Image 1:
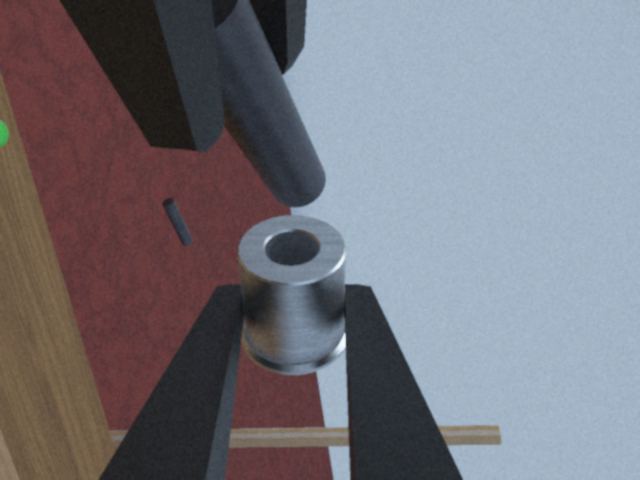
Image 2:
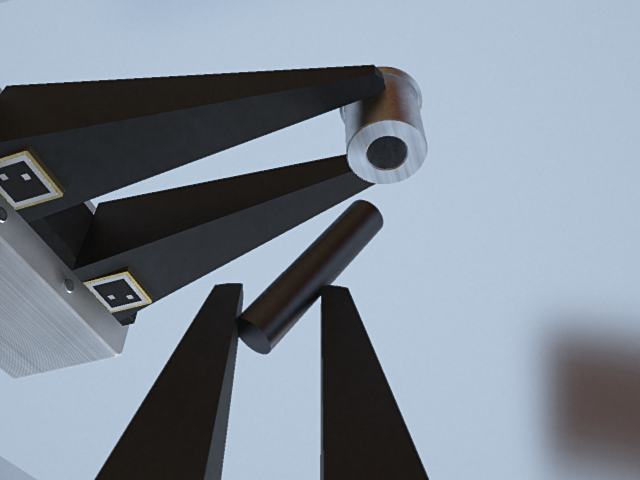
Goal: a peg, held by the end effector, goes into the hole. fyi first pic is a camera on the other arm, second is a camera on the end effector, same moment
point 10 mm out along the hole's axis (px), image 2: (389, 176)
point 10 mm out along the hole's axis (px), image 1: (290, 207)
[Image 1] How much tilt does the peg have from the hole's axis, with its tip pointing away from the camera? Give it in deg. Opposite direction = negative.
32
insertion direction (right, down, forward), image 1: [0.00, 0.78, 0.62]
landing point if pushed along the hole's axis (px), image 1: (300, 271)
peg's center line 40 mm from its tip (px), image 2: (271, 316)
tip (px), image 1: (297, 181)
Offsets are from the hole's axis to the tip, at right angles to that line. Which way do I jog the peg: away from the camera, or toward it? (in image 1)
away
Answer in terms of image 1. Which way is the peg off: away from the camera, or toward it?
toward
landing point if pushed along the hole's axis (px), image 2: (362, 165)
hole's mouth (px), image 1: (291, 246)
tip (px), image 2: (366, 216)
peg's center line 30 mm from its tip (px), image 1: (244, 86)
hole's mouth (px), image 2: (386, 153)
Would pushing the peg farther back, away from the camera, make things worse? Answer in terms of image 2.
Yes
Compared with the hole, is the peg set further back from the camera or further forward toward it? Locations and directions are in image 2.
Further back
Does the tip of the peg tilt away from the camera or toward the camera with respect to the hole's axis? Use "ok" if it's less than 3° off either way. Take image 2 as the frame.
away
